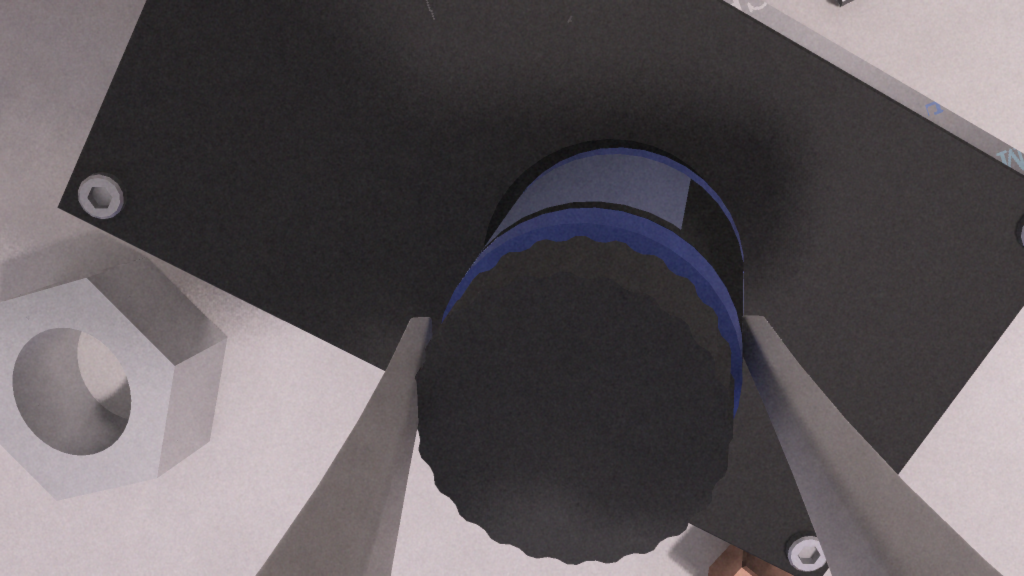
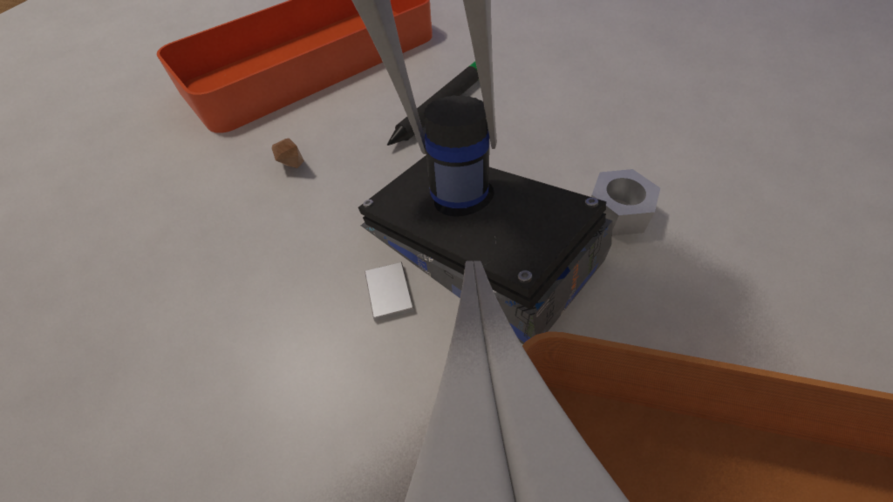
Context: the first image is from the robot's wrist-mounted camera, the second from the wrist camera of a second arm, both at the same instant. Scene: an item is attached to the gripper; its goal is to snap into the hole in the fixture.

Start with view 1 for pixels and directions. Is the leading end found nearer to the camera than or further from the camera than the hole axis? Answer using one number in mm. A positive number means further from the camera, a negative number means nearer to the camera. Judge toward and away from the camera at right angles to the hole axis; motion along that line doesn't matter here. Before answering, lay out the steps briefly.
View 1: leading end at (620, 263), hole at (607, 262)
View 2: leading end at (459, 191), hole at (463, 196)
Let g be the gap along the axis, d the offset away from view 1's camera, and s the offset to the right in view 1
s ≈ 1.8 mm
In view 1 it looks 0.5 mm out along the axis: 0.32 g + 0.95 d - 0.02 s = 0.5
In view 2 it looks 3.2 mm out along the axis: 0.81 g + 0.58 d + 0.07 s = 3.2
Solving: g = 4.5 mm, d = -0.9 mm
Final answer: -0.9
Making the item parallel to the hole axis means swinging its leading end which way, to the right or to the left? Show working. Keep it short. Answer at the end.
Leading end at (620, 263)
50 mm back along its center line: (572, 412)
If it were straight, that would be at (656, 410)
The difference has a component of 82.3 px to the left
At about 9.51 px/mm, that's 82.3 / 9.51 = 8.7 mm
Its rear end leans asin(8.7 / 50) = 10° that way, so its leading end points to the right
Final answer: Left
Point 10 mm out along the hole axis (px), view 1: (612, 284)
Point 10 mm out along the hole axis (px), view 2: (460, 183)
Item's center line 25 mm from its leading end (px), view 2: (457, 156)
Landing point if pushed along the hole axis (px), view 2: (460, 197)
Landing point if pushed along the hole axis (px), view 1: (618, 253)
